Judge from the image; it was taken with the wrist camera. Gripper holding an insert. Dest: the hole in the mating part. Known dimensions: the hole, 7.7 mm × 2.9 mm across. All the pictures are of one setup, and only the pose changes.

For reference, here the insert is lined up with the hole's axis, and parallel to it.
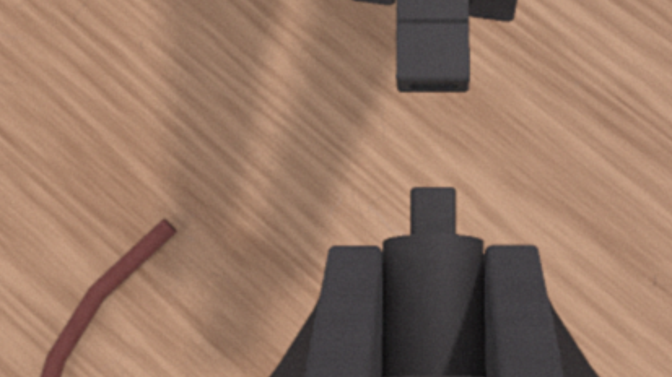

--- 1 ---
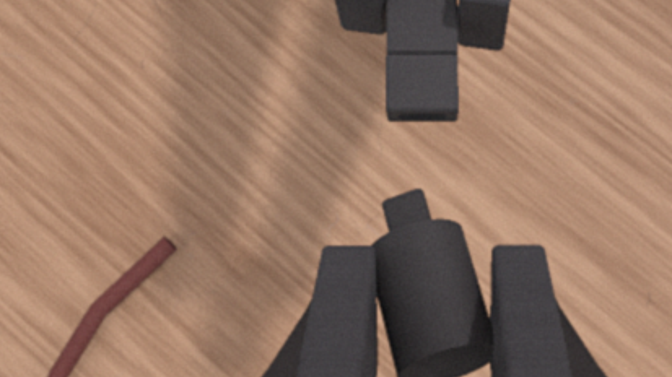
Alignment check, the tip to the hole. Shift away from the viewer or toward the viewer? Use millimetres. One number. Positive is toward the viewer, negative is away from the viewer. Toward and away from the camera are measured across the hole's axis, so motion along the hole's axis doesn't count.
0.6
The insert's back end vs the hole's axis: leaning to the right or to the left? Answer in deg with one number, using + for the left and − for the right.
-14
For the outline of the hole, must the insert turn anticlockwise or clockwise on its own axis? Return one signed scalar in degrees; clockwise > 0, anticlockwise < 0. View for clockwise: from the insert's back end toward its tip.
12

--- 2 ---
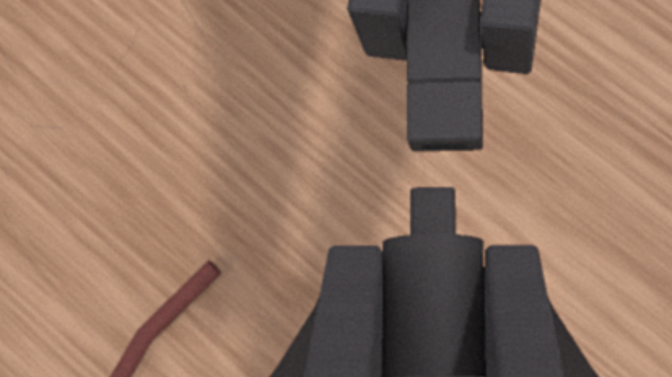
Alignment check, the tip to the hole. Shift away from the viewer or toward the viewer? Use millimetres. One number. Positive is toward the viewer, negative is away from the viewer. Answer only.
0.0
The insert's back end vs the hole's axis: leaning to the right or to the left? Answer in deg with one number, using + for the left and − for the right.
0
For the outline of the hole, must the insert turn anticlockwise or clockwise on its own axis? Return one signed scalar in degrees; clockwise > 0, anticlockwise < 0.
-2

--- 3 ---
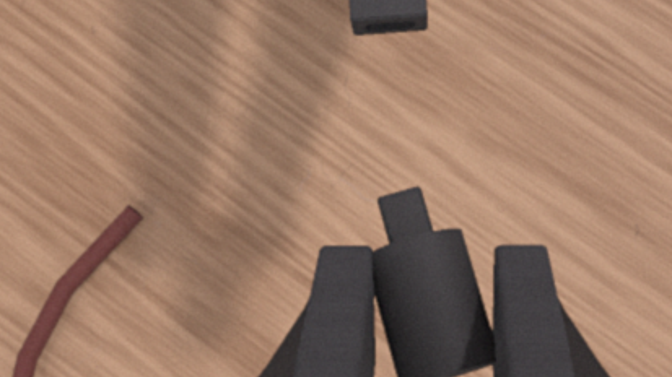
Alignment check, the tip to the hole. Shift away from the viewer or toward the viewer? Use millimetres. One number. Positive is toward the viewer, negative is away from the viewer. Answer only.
9.4
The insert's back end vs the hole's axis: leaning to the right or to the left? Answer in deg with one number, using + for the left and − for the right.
-12
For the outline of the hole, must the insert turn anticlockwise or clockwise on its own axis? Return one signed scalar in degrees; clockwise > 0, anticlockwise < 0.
0

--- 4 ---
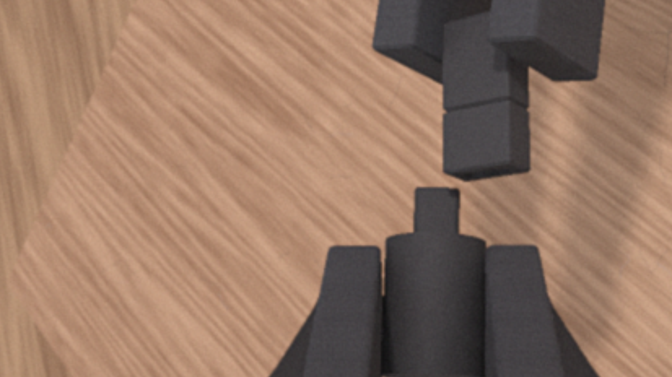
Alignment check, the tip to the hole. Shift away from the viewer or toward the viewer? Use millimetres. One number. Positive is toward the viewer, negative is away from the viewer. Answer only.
8.2
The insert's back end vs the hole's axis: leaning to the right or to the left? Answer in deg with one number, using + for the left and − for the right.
1
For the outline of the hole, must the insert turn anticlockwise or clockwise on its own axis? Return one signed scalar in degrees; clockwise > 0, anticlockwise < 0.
-34

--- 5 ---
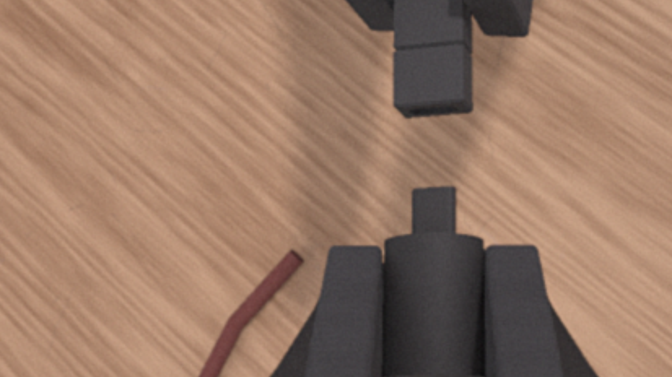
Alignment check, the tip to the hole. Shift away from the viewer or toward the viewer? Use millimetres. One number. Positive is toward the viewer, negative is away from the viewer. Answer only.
0.0
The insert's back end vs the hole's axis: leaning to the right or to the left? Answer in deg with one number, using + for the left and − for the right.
0
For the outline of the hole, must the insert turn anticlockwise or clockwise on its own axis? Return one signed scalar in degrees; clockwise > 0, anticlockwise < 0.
0

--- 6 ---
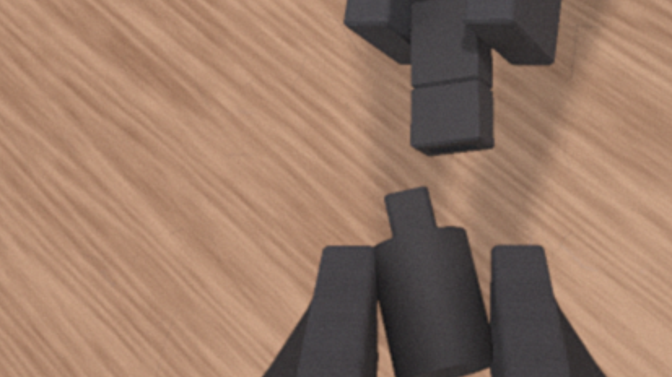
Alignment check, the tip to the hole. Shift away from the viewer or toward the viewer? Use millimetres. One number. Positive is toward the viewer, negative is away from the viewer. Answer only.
2.8
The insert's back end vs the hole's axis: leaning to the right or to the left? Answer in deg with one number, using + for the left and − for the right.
-13
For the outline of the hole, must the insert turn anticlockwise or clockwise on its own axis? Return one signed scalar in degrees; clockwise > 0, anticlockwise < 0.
-24
